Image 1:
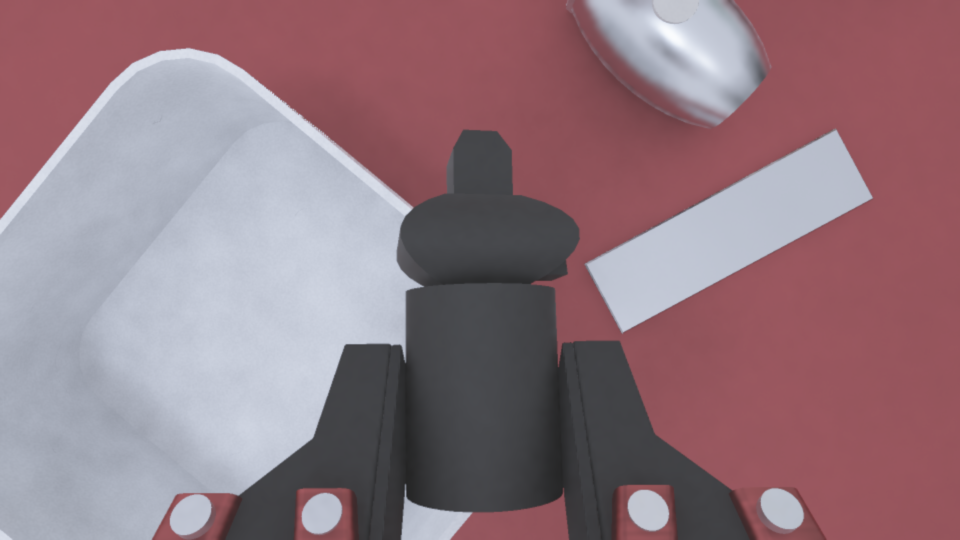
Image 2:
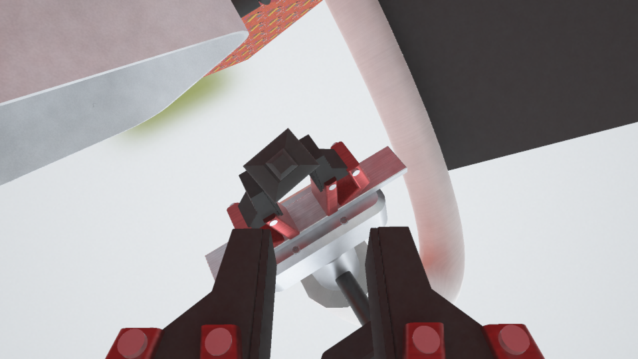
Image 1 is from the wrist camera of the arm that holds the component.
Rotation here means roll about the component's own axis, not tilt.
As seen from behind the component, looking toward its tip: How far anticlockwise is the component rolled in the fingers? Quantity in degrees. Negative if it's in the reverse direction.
-10
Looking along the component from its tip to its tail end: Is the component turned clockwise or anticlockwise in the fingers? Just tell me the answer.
anticlockwise
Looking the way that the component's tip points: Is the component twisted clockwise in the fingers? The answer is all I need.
yes
